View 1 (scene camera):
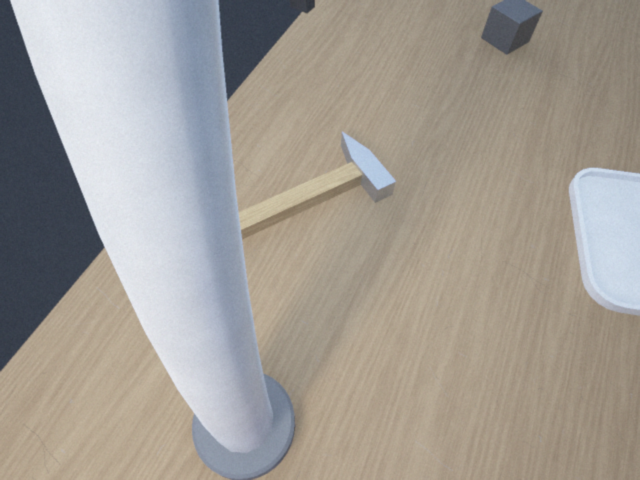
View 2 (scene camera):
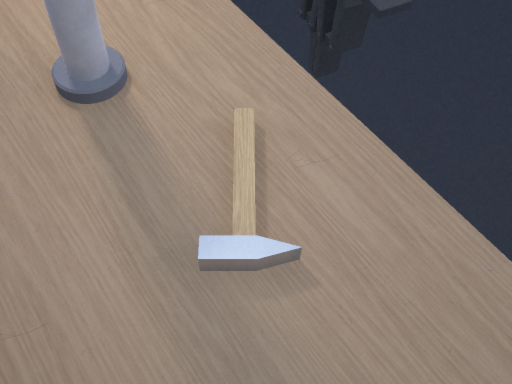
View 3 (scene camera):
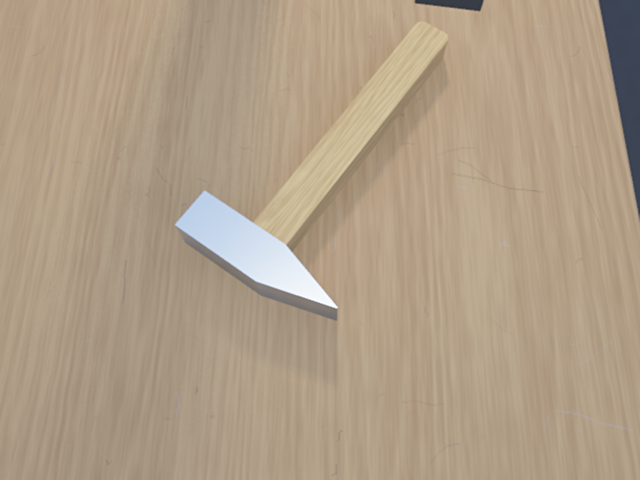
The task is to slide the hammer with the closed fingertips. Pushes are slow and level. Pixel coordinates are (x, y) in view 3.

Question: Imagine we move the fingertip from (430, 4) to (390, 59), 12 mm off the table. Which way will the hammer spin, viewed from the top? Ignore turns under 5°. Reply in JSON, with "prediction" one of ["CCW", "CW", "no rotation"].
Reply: {"prediction": "no rotation"}
